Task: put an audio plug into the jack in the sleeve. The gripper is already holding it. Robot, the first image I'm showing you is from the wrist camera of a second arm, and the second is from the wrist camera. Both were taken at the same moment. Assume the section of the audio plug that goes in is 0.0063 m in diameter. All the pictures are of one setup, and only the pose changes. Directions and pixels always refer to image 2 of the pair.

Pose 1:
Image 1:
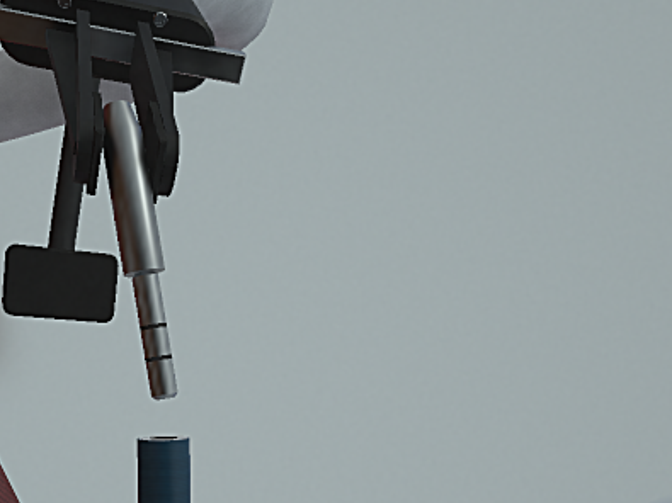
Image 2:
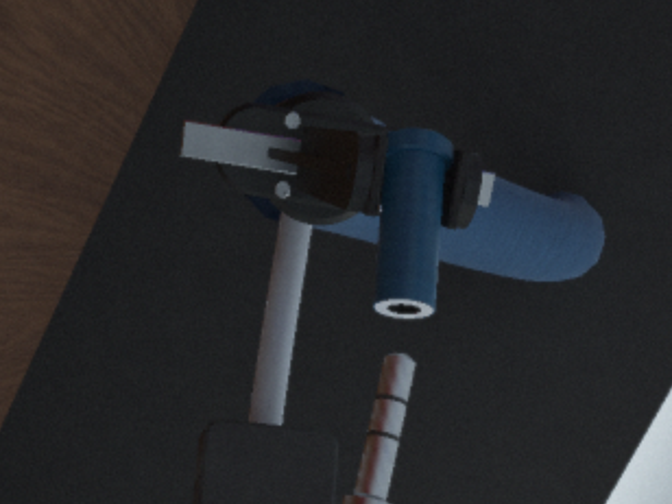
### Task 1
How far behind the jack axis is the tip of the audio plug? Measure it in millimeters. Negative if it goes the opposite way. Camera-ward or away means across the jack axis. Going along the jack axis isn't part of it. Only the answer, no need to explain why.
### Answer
1.9
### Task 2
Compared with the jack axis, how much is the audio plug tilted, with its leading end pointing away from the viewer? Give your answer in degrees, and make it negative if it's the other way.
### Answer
3
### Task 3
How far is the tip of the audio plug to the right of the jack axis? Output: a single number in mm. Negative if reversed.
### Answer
0.1
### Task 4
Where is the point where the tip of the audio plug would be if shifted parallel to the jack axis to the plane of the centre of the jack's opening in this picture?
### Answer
(404, 311)
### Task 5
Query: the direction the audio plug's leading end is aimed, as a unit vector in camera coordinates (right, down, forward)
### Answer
[0.22, -0.95, 0.22]

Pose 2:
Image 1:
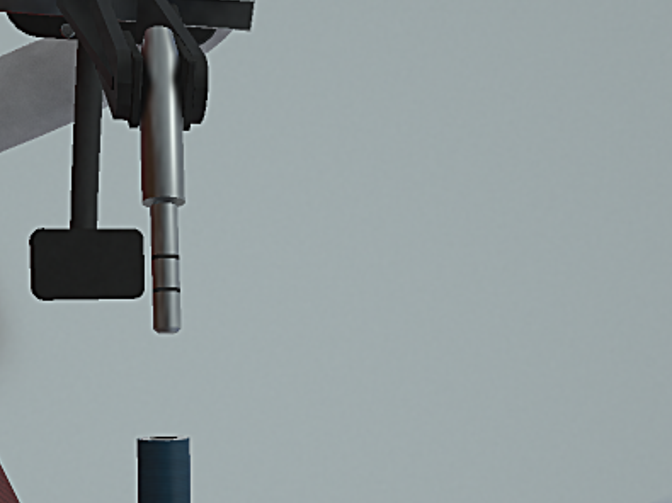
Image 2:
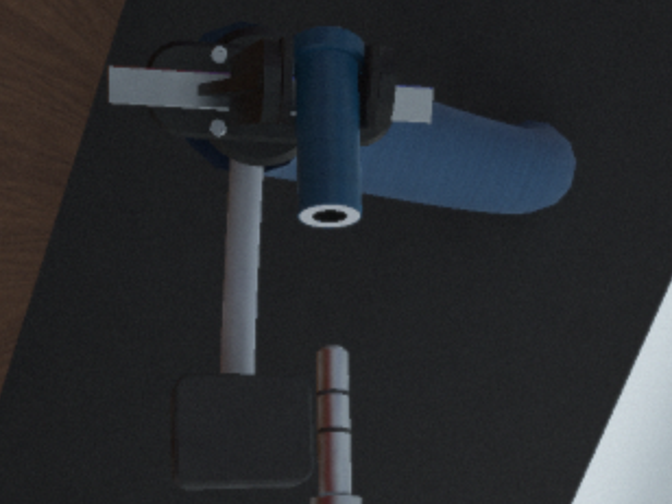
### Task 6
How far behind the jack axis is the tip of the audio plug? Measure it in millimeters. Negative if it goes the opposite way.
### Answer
7.8
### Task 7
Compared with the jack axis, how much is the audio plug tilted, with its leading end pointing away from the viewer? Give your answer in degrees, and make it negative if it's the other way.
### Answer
3
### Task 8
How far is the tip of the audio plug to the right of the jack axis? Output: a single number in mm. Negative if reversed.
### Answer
-0.2
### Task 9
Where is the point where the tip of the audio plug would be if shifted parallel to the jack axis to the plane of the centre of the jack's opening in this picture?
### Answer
(329, 230)
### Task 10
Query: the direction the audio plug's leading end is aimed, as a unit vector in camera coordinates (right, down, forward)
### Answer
[-0.03, -0.98, 0.20]

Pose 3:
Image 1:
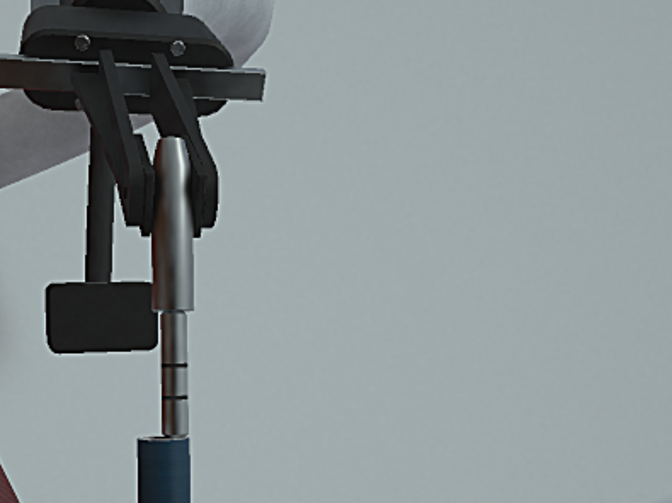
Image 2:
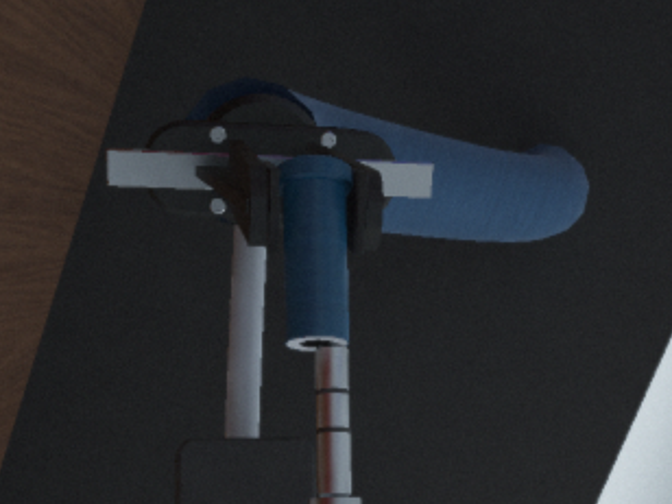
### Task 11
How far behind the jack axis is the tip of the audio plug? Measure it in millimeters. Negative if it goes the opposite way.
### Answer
1.0
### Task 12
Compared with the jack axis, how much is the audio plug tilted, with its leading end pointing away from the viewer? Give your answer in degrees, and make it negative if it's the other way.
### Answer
0
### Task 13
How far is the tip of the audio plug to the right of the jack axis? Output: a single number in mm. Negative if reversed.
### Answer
2.7
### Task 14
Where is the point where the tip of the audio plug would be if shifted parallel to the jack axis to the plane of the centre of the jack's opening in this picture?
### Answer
(331, 344)
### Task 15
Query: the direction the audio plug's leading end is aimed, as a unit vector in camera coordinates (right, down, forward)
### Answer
[-0.03, -0.99, 0.13]
